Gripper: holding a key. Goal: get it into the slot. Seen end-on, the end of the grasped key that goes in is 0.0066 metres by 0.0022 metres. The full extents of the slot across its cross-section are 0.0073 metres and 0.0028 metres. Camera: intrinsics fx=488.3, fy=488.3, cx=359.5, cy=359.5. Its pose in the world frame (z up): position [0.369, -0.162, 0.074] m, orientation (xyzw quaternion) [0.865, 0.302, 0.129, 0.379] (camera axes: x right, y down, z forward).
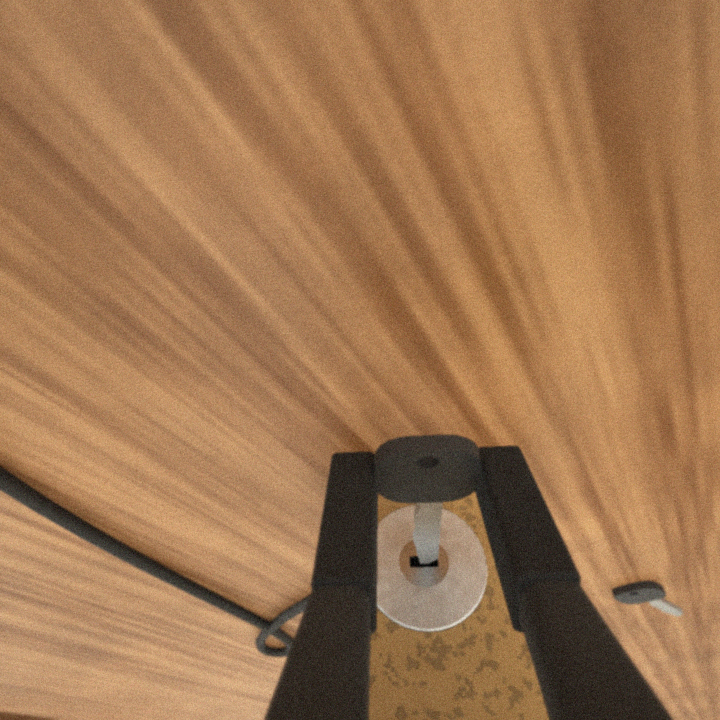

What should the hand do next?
It's lined up and straight, so guide it straight in.
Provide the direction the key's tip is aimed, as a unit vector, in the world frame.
[0.68, -0.73, 0.00]
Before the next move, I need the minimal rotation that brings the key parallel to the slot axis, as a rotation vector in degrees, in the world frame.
[0, 0, 0]
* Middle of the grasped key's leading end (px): [423, 559]
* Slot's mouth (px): [423, 561]
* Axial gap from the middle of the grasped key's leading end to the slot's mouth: 1.7 mm
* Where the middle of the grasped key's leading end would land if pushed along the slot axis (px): [423, 561]
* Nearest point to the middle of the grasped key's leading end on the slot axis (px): [423, 559]
